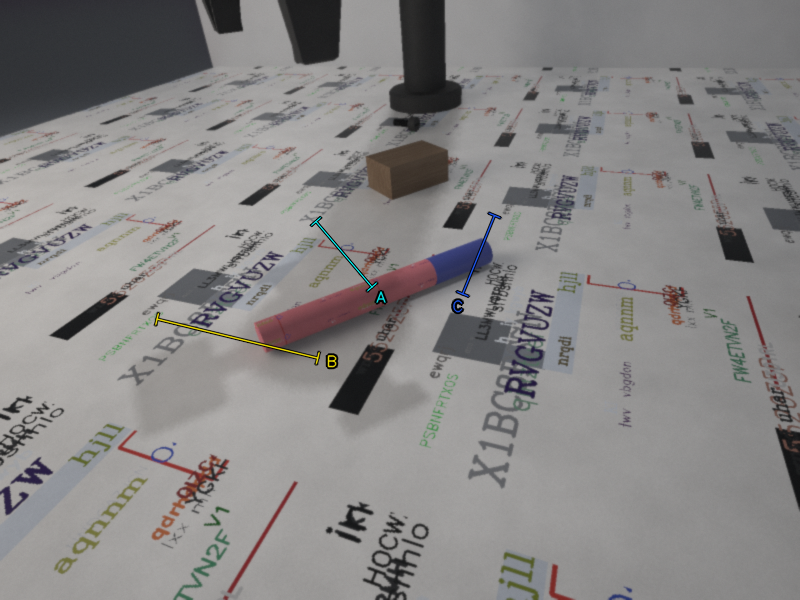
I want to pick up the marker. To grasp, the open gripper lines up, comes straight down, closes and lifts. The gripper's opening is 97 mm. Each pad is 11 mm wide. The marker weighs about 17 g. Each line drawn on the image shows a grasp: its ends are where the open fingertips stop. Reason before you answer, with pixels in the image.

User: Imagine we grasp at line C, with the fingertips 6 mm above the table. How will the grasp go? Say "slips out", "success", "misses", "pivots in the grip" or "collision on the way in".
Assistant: Open fingertips: [462, 293] and [494, 215]
Way in: clear.
The fingers overlap it by 10 mm from their tips.
They meet a corner or a slope.
That's too steep for friction to hold.
Answer: slips out
